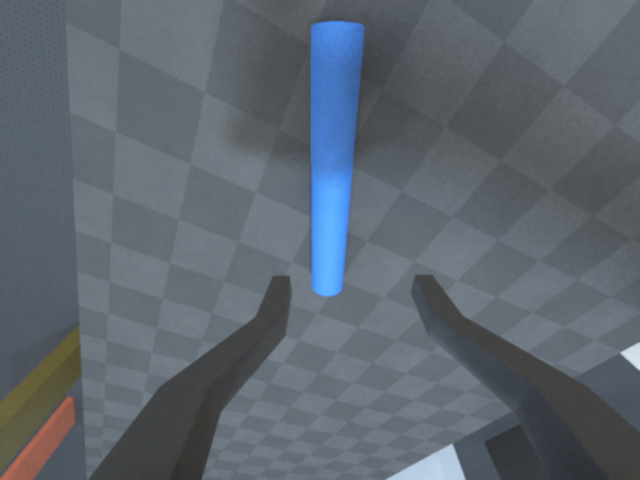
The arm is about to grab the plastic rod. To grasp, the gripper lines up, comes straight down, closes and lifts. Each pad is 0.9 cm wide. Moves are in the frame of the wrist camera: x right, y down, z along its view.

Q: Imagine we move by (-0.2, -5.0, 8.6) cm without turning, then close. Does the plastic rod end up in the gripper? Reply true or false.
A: true

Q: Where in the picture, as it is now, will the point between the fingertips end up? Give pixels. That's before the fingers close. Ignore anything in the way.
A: (333, 193)

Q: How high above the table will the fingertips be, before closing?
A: 1.6 cm

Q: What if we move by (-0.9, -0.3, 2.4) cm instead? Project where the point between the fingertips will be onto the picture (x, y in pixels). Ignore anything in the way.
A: (326, 268)

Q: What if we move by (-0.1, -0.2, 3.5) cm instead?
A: (341, 267)

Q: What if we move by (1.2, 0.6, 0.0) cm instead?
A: (385, 301)

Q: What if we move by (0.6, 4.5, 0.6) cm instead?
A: (364, 394)
